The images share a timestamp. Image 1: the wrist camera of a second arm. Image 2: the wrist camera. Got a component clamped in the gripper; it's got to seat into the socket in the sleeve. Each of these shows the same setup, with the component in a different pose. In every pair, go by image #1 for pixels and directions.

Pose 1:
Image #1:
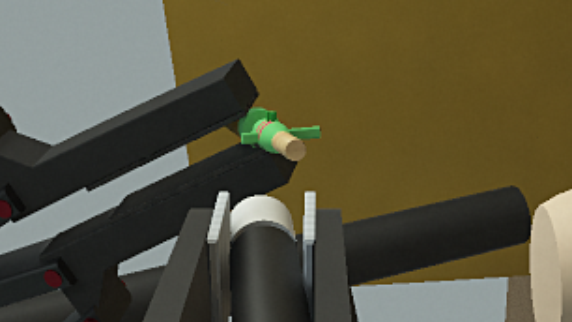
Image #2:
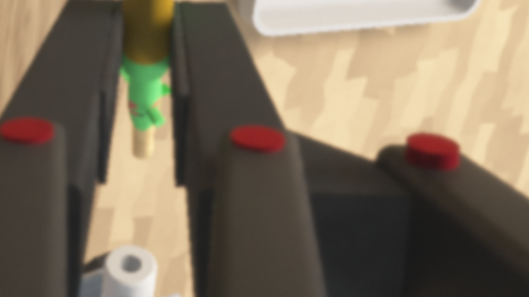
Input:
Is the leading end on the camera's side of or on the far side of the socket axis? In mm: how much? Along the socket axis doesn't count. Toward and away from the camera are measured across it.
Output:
Camera's side, 3.0 mm
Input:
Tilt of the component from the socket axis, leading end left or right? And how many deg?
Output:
Right, 13°
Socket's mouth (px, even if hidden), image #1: (260, 223)
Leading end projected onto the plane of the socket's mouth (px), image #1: (307, 196)
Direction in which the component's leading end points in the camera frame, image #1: [0.30, 0.22, -0.93]
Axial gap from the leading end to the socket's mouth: 19.5 mm

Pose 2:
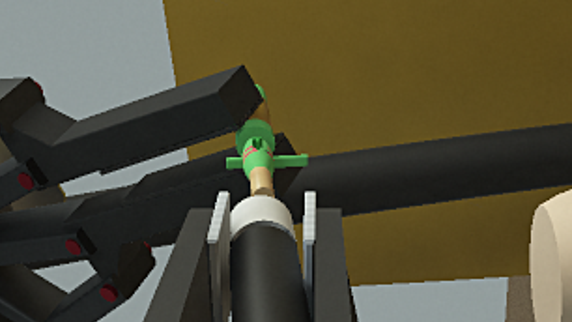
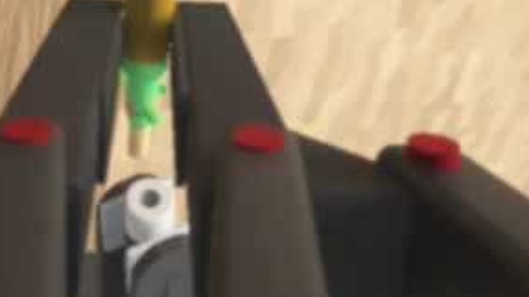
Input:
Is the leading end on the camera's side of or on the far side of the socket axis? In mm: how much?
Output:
Far side, 2.7 mm
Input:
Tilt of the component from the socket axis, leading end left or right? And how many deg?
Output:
0°
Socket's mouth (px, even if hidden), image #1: (260, 223)
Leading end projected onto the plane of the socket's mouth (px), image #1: (268, 239)
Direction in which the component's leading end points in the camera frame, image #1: [0.12, 0.42, -0.90]
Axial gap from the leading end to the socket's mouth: 15.7 mm

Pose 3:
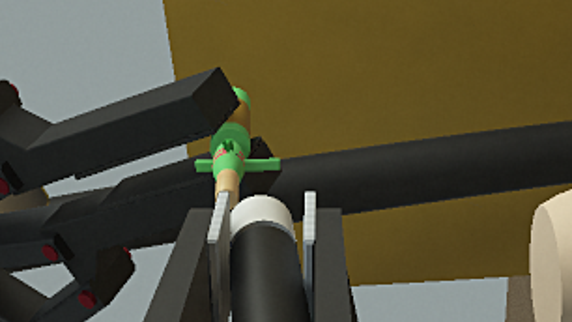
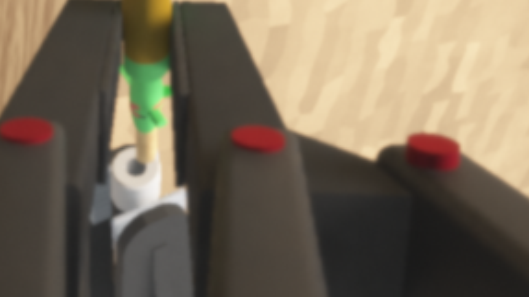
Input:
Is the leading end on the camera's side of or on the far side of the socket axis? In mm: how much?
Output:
Far side, 0.5 mm
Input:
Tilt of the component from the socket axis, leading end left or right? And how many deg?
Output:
Left, 2°
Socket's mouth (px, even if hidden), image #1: (260, 223)
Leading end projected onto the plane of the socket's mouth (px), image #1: (227, 229)
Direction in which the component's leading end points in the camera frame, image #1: [0.07, 0.39, -0.92]
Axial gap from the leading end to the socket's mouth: 10.8 mm
